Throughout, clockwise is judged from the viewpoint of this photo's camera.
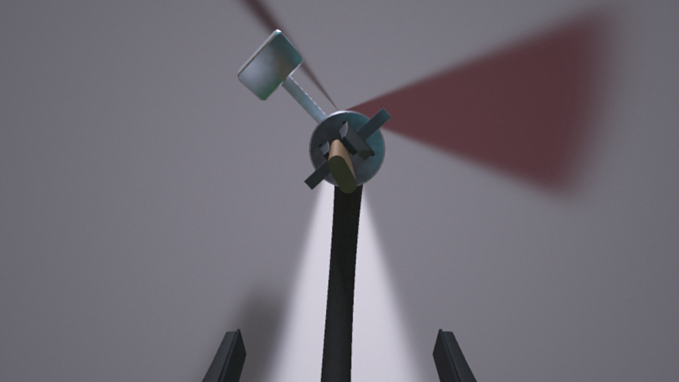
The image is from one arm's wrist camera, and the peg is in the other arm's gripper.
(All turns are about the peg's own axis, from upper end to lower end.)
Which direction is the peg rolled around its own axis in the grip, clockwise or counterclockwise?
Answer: clockwise
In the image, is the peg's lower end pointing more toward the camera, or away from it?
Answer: toward
